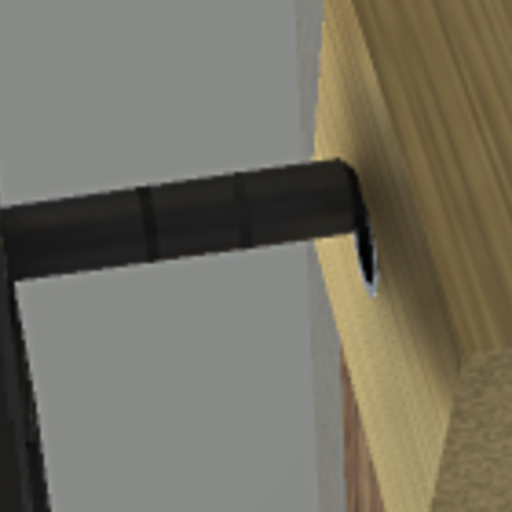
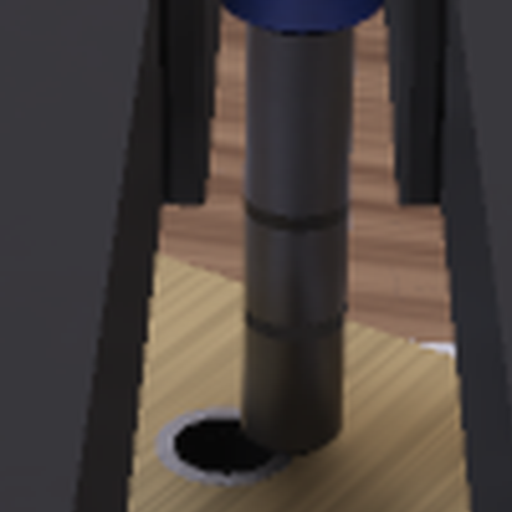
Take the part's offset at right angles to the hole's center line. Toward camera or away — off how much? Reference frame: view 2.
1.0 mm away from the camera.
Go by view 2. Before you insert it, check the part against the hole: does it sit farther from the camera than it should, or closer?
Farther
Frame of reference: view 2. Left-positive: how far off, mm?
-4.1 mm
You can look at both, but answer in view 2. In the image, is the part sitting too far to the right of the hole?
Yes
